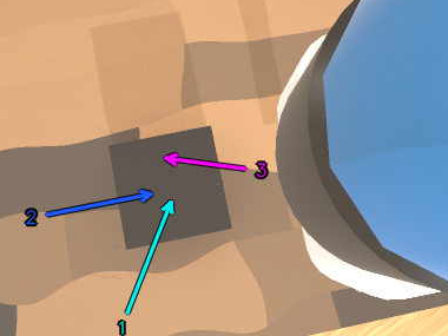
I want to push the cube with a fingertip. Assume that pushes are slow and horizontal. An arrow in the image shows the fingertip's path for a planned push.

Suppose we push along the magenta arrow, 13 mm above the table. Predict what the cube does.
It slides, and turns counterclockwise by about 35° (seen from above).

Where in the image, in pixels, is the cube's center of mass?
[173, 190]

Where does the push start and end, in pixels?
From [244, 168] to [166, 158]
